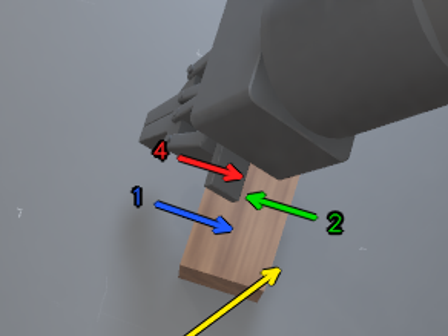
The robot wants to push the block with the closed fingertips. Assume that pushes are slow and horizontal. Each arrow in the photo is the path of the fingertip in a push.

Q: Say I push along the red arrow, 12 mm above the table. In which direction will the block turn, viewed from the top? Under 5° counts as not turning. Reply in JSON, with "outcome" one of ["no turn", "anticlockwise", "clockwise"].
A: {"outcome": "clockwise"}

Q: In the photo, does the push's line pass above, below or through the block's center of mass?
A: Above it

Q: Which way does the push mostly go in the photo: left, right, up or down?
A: right

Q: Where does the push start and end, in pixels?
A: From [180, 158] to [239, 176]
